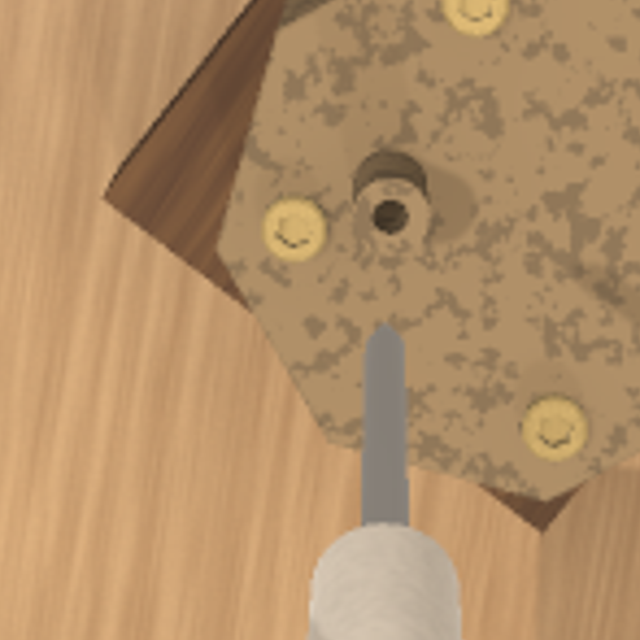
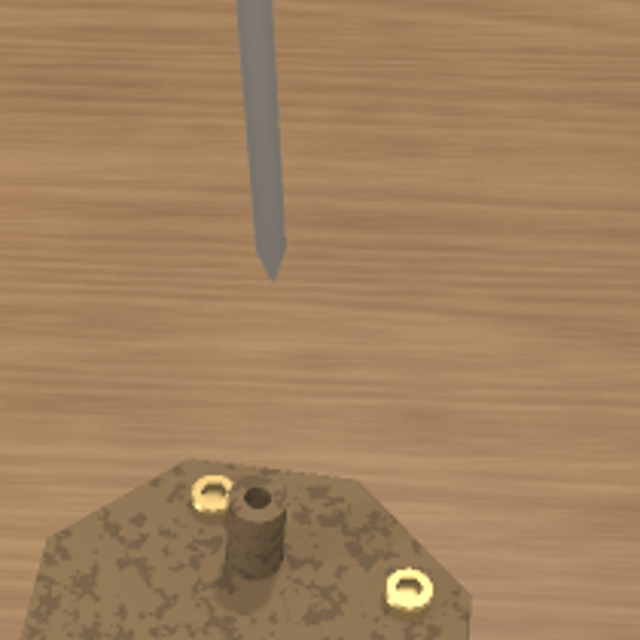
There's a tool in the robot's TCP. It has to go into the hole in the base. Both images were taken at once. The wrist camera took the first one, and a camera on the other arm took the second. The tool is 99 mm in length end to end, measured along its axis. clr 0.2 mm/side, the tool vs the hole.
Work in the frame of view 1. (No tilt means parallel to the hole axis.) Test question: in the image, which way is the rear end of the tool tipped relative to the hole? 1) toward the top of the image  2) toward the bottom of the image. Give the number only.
2
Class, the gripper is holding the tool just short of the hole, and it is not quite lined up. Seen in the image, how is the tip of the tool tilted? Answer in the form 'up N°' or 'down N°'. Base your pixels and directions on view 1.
up 5.5°
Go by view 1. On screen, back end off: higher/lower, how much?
Lower, 5.5°
